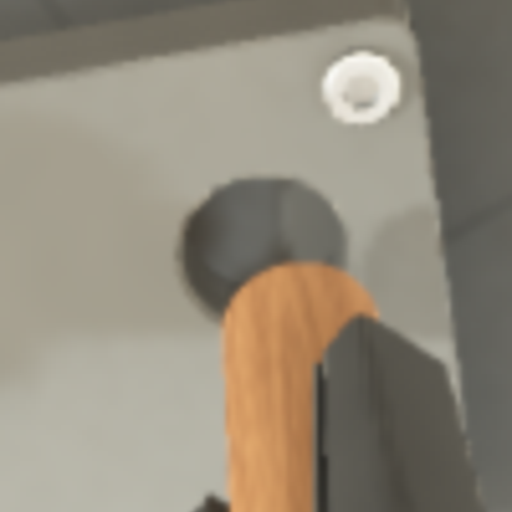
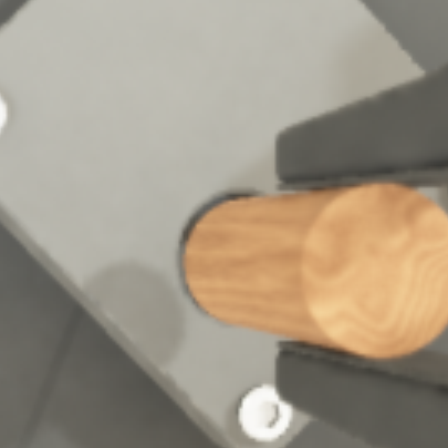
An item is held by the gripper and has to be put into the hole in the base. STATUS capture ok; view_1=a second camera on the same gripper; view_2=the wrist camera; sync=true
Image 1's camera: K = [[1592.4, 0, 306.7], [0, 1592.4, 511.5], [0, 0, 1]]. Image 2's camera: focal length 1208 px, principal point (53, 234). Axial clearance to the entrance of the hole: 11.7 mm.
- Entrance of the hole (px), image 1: (265, 257)
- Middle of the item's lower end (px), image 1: (301, 333)
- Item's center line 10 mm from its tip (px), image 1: (308, 392)
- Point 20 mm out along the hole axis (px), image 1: (269, 361)
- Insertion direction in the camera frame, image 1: [-0.04, -0.58, 0.82]
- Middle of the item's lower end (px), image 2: (245, 262)
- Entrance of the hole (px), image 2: (241, 258)
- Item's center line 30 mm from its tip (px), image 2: (348, 268)
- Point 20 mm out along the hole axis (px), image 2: (304, 262)
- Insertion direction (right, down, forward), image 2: [-0.19, 0.00, 0.98]
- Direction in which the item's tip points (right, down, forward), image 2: [-0.15, 0.01, 0.99]
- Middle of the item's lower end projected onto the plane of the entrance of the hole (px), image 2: (213, 260)
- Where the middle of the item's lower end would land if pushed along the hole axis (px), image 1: (297, 274)

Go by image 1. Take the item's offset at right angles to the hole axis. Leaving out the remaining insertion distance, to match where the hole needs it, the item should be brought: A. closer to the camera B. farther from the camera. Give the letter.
A

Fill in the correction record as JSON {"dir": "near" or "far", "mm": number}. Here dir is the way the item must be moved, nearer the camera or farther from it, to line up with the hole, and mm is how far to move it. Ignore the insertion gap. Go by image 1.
{"dir": "near", "mm": 2.0}

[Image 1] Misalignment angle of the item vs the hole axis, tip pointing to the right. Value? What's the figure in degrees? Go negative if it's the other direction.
-2

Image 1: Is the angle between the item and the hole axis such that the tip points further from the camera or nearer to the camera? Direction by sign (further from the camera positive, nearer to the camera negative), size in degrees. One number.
-2
